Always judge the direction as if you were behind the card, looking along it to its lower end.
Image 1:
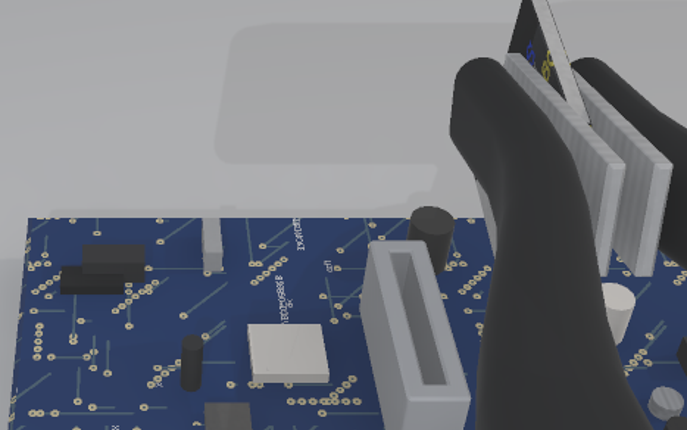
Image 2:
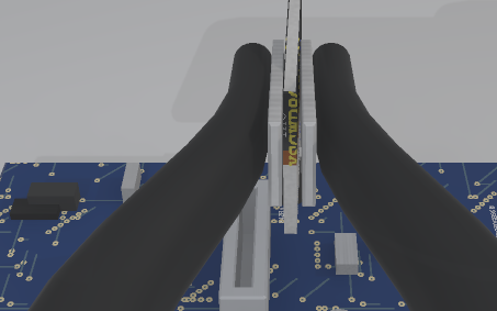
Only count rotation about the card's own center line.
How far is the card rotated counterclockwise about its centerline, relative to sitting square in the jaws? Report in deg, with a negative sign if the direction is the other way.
-2.1

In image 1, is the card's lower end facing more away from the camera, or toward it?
away

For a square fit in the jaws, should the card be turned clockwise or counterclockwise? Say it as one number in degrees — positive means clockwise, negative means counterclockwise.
-2.1

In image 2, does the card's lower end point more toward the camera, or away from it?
away
